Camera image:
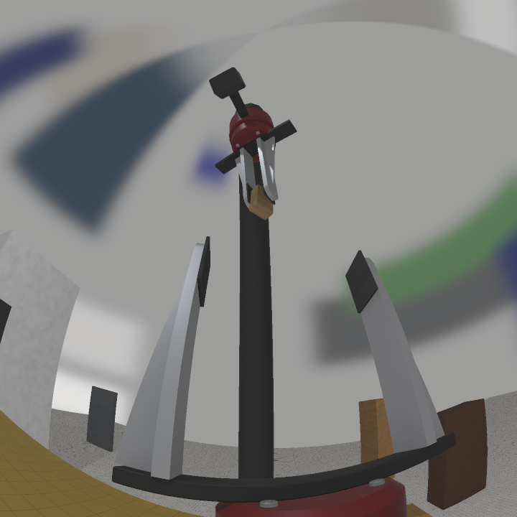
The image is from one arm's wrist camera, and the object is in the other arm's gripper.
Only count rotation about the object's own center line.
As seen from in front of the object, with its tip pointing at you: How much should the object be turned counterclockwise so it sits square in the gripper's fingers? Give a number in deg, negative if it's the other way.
-18

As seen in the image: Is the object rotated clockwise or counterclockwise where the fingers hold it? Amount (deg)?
counterclockwise, 18°

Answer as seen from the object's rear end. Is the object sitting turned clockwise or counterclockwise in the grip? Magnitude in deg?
clockwise, 18°

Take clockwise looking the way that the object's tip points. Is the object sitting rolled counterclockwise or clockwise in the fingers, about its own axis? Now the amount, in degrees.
clockwise, 18°
